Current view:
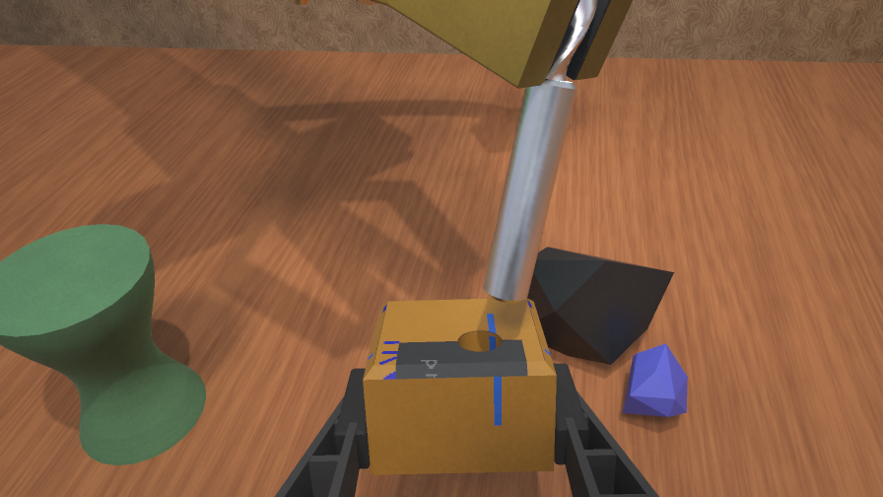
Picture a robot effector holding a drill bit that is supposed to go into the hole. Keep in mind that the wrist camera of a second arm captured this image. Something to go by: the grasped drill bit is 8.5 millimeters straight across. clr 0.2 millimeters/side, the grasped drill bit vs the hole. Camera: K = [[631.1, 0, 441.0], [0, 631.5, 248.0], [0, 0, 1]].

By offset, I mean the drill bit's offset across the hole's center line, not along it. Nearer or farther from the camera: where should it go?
farther

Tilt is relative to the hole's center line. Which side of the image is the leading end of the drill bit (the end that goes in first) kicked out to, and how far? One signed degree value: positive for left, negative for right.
12°

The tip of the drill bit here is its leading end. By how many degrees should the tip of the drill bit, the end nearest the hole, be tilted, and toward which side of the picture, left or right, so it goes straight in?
12° to the right

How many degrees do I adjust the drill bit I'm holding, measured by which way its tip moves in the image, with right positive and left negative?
12°

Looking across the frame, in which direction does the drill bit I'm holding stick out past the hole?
To the right.
